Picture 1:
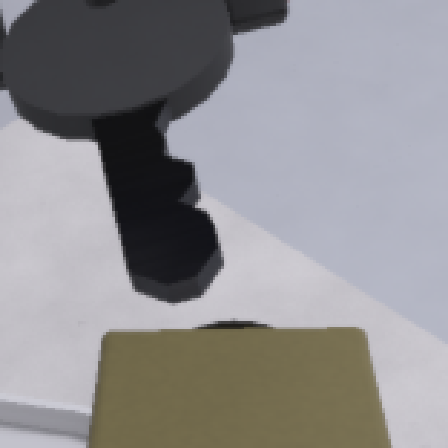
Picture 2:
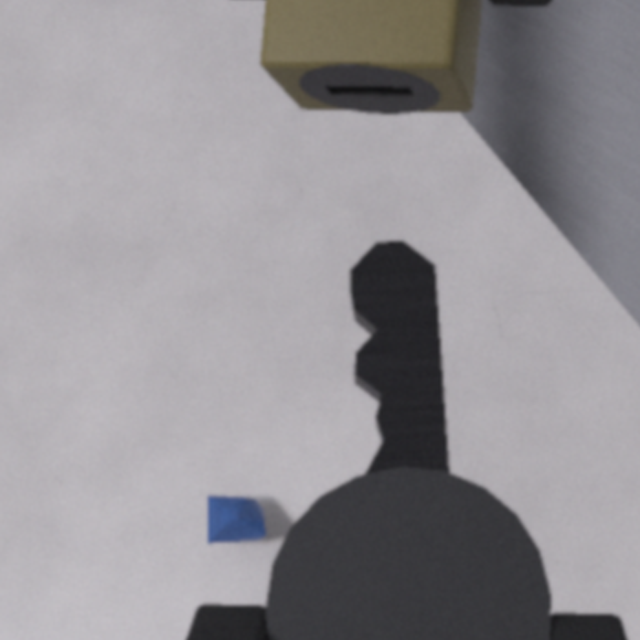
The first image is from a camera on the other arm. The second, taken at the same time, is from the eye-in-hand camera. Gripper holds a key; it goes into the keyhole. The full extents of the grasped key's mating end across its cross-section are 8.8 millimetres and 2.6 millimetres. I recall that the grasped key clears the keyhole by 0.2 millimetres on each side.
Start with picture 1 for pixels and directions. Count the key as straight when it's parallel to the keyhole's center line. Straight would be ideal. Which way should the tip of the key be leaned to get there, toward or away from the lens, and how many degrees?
Toward the lens, 18.2°
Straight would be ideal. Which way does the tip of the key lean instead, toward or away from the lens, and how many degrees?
Away from the lens, 18.2°
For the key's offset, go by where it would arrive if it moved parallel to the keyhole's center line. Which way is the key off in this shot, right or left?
It's off to the left.
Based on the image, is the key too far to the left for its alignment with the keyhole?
Yes
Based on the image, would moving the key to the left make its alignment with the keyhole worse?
Yes
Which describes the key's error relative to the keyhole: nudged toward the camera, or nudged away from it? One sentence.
It's nudged toward the camera.
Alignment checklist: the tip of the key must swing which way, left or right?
left
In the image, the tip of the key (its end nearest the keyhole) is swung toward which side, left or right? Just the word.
right
